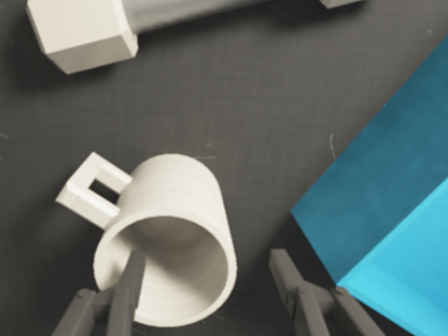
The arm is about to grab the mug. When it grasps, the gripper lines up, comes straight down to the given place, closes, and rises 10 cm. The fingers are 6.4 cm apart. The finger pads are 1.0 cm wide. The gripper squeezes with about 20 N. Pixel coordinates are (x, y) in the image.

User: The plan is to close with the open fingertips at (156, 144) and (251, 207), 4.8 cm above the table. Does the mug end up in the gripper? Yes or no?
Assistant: No
